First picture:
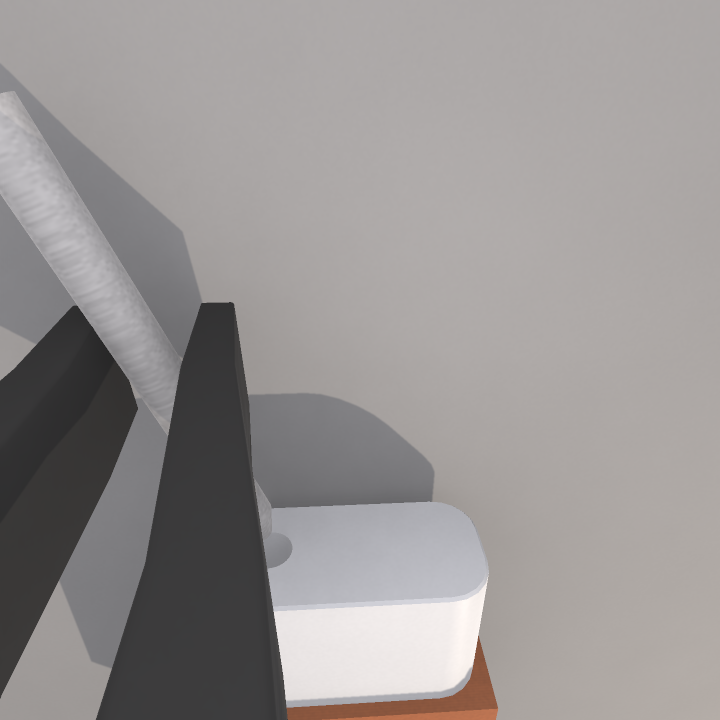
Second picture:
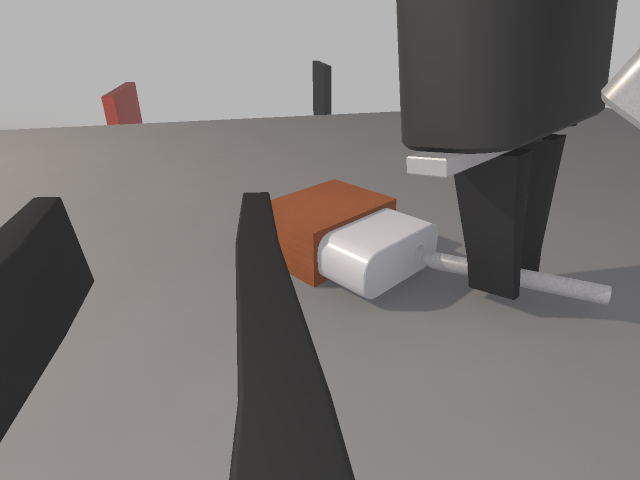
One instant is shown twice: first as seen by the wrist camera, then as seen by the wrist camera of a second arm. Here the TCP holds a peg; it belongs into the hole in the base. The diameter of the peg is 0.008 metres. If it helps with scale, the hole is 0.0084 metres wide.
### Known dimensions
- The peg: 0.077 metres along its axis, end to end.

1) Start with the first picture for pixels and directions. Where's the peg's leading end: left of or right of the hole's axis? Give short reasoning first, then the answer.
Tip at (262, 533), hole at (269, 549)
Gap along the axis ≈ 1.9 mm
Pushed straight in, it lands at (263, 540)
Its miss has a component of 5.0 px left
Scale that way ≈ 5.49 px/mm
Offset = 5.0 / 5.49 = 0.9 mm
Answer: left
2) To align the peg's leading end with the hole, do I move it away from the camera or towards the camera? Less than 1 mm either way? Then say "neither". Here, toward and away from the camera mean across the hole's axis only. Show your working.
The first picture: tip at (262, 533), hole at (269, 549)
The second picture: tip at (423, 257), hole at (418, 253)
Let g be the gap along the axis, d the offset away from the first picture's camera, and s the offset to the right in the first picture
s ≈ -0.9 mm
In the first picture it looks 3.1 mm out along the axis: 0.67 g + 0.74 d = 3.1
In the second picture it looks 1.3 mm across the axis (down is positive): 0.74 d + 0.67 s = 1.3
Solving: g = 1.8 mm, d = 2.6 mm
Answer: towards
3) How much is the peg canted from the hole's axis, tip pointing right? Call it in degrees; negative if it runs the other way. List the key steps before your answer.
Tip at (262, 533)
50 mm back along its center line: (112, 303)
If it were straight, that would be at (232, 279)
The difference has a component of 125.4 px left
At about 7.36 px/mm, that's 125.4 / 7.36 = 17.0 mm
Its rear end leans asin(17.0 / 50) = 20° that way, so its tip points right
Answer: 20
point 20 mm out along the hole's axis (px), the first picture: (260, 465)
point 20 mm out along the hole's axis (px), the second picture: (455, 268)
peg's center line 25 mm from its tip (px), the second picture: (476, 268)
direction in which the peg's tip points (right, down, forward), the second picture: [-0.90, -0.18, 0.40]
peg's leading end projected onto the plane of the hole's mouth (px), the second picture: (419, 256)
